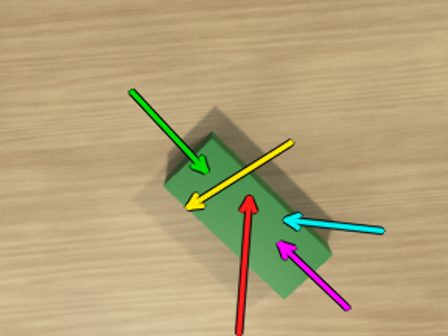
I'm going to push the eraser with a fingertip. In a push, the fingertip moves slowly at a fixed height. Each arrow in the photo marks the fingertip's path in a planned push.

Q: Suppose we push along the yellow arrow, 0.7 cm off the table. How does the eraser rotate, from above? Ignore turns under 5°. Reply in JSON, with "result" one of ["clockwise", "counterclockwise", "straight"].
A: {"result": "counterclockwise"}
